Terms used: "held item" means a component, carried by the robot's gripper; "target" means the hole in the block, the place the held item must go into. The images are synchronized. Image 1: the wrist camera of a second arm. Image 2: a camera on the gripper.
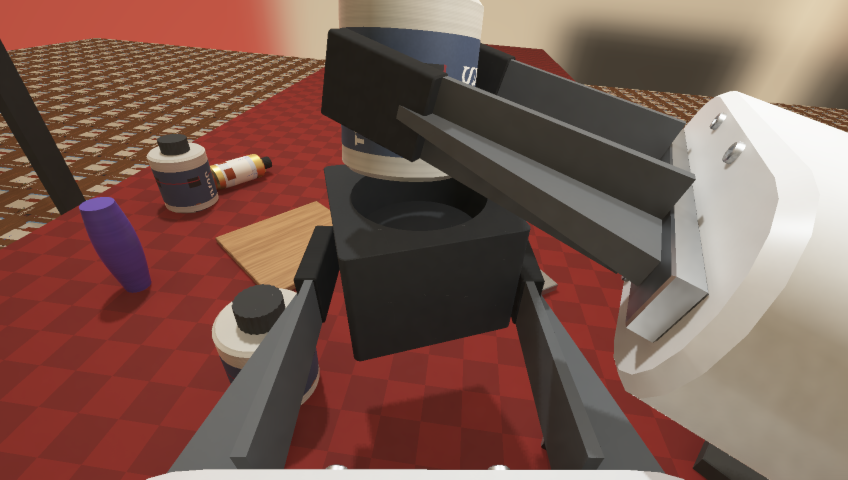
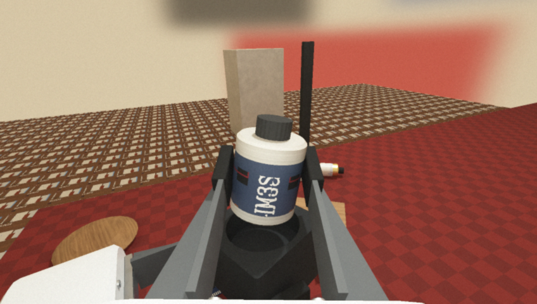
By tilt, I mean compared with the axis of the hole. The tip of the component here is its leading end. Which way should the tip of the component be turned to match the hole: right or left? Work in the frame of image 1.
Right
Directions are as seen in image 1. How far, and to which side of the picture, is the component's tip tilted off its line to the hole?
3.5° to the left
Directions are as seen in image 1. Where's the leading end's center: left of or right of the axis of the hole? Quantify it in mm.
6 mm left
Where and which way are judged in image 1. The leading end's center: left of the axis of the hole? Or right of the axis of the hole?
Left
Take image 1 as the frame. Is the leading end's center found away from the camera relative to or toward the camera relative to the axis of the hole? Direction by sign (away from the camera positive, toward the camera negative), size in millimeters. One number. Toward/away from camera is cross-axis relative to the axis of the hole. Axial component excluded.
4
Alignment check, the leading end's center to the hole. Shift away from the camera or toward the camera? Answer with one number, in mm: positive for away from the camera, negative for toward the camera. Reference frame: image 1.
-4
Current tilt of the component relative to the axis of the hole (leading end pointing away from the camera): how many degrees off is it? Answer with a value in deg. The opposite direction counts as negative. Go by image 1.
-11.5
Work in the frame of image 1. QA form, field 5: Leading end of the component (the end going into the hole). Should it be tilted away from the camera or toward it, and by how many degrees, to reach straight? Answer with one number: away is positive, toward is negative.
11.5°
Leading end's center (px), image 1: [404, 166]
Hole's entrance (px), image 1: [419, 192]
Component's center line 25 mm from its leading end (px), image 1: [407, 97]
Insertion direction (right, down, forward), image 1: [-0.01, 0.81, 0.59]
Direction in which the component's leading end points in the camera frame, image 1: [-0.07, 0.91, 0.42]
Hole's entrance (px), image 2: [262, 223]
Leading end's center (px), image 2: [262, 207]
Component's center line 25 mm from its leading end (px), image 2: [266, 177]
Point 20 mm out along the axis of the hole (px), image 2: [260, 200]
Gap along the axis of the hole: 10 mm
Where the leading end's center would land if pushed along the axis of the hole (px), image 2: [263, 217]
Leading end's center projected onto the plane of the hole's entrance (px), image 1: [404, 187]
